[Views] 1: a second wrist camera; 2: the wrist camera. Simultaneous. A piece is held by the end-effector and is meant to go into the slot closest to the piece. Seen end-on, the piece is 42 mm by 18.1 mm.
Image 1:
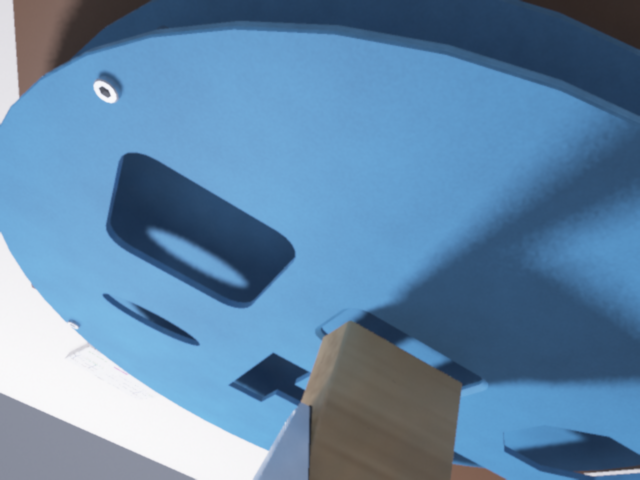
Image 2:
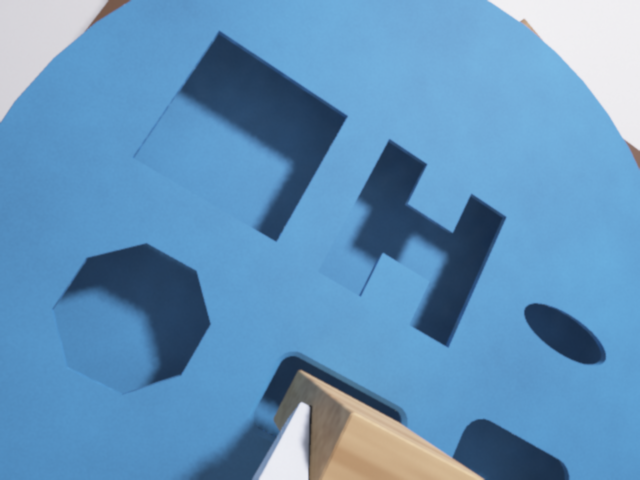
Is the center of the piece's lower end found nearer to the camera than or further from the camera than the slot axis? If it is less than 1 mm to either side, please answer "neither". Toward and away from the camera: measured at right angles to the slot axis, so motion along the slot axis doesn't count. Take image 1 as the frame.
neither
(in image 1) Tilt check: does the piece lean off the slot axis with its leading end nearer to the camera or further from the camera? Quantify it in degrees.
0°
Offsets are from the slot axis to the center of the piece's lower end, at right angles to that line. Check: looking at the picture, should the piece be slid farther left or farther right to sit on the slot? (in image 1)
Farther right
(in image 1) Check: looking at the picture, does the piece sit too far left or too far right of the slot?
Too far left
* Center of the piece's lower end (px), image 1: (391, 359)
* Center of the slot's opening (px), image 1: (398, 358)
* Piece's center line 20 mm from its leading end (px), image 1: (377, 421)
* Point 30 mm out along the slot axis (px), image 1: (377, 455)
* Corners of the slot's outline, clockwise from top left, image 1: (314, 334), (354, 307), (489, 385), (435, 401)
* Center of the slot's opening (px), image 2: (331, 420)
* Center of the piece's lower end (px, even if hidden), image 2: (339, 422)
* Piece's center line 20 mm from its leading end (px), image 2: (359, 441)
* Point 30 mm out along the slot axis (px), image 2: (363, 450)
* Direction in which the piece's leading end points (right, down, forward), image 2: [-0.27, 0.11, 0.96]
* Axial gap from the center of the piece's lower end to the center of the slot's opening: 1.2 mm
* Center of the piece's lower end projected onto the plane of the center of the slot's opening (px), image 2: (337, 421)
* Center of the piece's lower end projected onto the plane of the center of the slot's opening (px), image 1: (392, 356)
